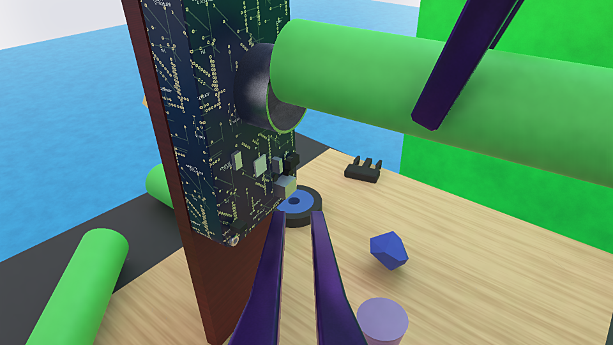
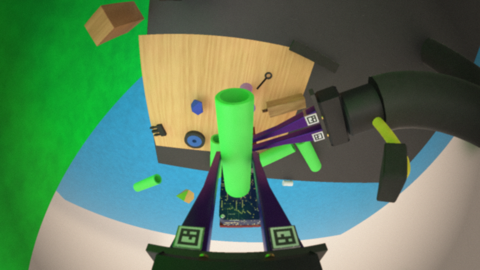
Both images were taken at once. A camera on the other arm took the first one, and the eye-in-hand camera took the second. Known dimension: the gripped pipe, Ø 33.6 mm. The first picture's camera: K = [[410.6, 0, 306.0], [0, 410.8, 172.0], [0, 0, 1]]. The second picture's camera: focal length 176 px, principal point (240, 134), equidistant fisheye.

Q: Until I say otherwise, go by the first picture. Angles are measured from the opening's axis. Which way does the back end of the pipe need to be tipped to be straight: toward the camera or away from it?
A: The back end needs to be tipped toward the camera.
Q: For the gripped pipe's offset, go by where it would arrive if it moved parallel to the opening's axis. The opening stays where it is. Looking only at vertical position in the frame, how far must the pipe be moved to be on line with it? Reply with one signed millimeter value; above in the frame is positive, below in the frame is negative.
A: -12 mm
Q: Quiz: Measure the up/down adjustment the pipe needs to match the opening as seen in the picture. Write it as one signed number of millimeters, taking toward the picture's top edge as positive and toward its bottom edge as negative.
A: -12 mm
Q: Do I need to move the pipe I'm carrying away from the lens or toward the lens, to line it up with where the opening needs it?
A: I need to move it away from the lens.
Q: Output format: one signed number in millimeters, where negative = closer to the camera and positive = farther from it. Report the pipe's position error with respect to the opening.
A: -4
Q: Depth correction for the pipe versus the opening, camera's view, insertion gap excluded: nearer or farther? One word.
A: farther
